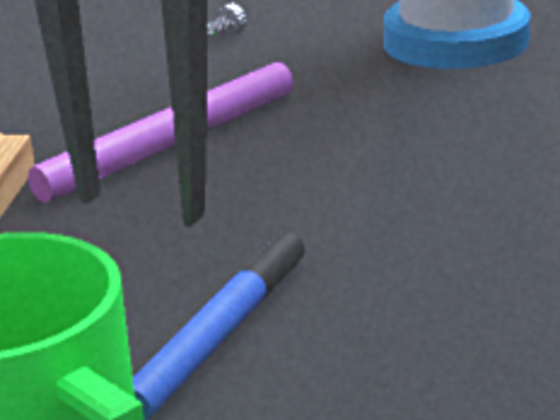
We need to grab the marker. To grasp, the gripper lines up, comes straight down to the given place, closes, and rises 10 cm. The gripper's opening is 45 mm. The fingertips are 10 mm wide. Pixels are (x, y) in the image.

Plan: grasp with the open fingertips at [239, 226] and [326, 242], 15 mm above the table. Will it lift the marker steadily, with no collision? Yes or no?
No
